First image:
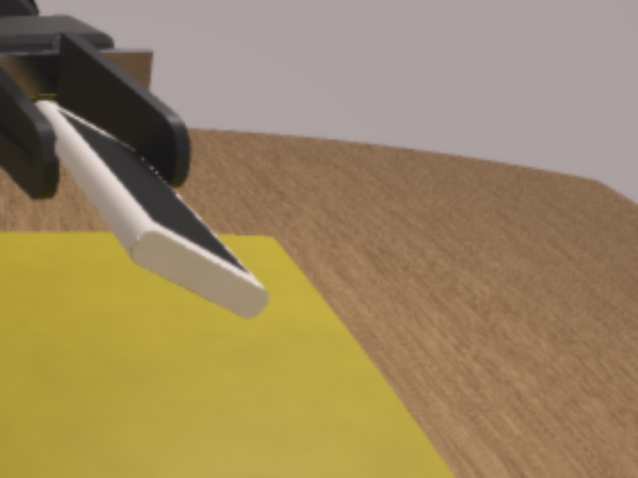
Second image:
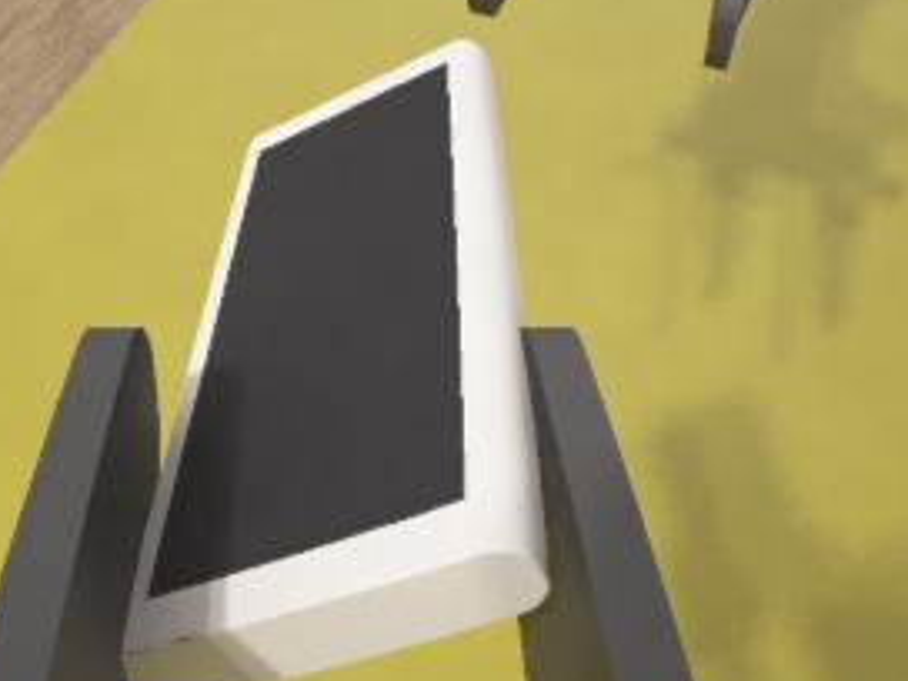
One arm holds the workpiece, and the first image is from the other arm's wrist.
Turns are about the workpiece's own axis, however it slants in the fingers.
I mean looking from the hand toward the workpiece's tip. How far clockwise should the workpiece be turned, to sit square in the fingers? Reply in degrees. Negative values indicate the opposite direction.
30

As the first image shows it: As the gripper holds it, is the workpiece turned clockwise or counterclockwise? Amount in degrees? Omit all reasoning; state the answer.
clockwise, 30°
